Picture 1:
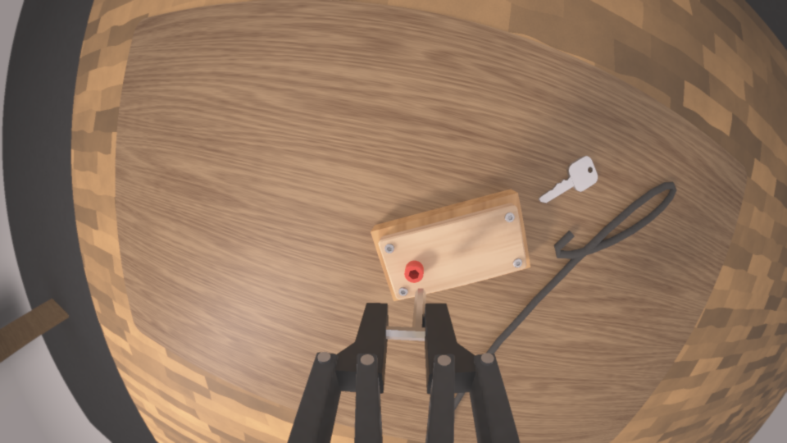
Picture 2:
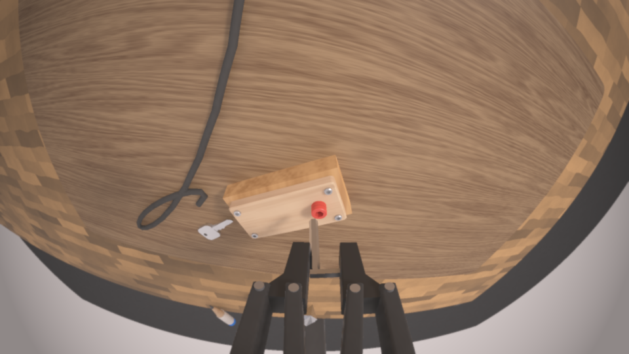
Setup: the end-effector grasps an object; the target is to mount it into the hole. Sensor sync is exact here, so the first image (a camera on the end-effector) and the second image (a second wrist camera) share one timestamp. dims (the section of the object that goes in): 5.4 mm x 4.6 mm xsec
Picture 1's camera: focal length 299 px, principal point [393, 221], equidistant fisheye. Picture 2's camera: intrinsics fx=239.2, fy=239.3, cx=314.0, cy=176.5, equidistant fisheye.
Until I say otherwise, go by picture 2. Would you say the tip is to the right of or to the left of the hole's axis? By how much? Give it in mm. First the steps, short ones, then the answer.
Tip at [313, 220], hole at [319, 214]
Gap along the axis ≈ 9.8 mm
Pushed straight in, it lands at [313, 209]
Its miss has a component of 5.9 px to the left
Scale that way ≈ 1.55 px/mm
Offset = 5.9 / 1.55 = 3.8 mm
=> 3.8 mm left
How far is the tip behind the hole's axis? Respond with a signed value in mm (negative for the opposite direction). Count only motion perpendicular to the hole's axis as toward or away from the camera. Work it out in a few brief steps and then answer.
Picture 2: tip at [313, 220], hole at [319, 214]
Picture 1: tip at [420, 292], hole at [413, 274]
Let g be the gap along the axis, d the offset away from picture 2's camera, and s the offset to the right in picture 2
s ≈ -3.8 mm
In picture 2 it looks 3.8 mm out along the axis: 0.75 g + 0.67 d + 0.01 s = 3.8
In picture 1 it looks 8.5 mm out along the axis: 0.42 g - 0.9 d + 0.08 s = 8.5
Solving: g = 9.8 mm, d = -5.2 mm
=> -5.2
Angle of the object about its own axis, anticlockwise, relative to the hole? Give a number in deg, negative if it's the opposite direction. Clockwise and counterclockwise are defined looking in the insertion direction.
-16
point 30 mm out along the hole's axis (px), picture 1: [410, 302]
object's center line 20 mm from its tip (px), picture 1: [419, 313]
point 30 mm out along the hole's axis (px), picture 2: [321, 253]
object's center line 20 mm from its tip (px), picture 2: [314, 248]
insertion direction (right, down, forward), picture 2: [-0.03, -0.63, 0.78]
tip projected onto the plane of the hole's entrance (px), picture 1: [421, 283]
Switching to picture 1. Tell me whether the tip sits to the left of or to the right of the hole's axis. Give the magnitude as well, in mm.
4.1 mm right
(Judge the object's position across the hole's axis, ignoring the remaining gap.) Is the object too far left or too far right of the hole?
right
